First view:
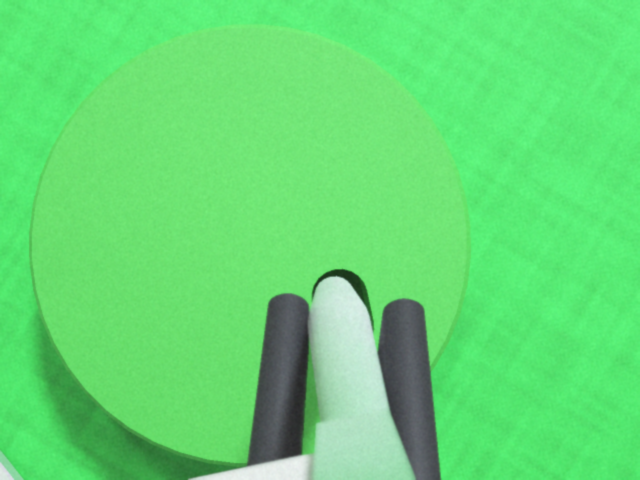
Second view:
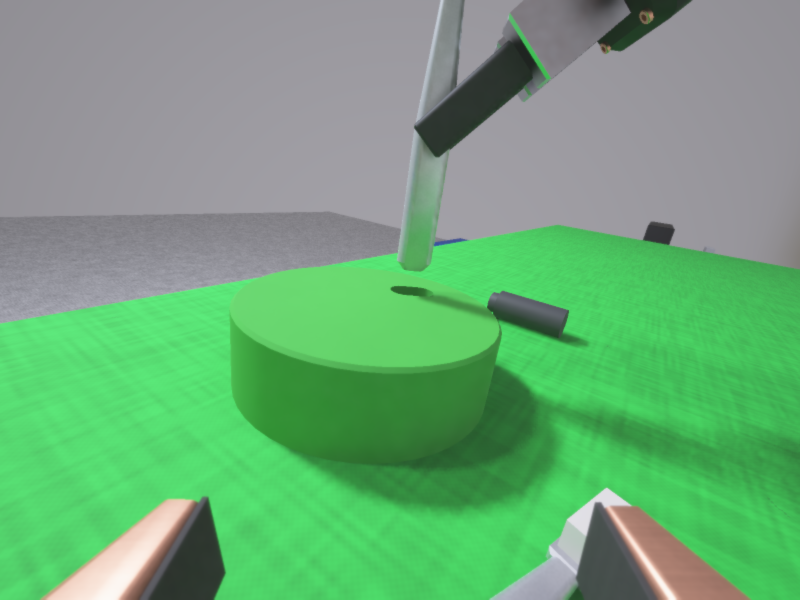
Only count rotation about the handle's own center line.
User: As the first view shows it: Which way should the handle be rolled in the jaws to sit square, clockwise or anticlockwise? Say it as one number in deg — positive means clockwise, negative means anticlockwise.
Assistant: +14
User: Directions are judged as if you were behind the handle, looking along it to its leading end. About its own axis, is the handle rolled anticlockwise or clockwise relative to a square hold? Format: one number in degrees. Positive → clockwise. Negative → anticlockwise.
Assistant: -14
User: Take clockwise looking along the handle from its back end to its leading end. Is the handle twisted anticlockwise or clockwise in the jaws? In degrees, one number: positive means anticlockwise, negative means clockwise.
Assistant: +14
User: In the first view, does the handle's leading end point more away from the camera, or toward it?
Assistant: away
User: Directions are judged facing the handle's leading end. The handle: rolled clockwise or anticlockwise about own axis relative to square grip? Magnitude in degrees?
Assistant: 14 degrees clockwise
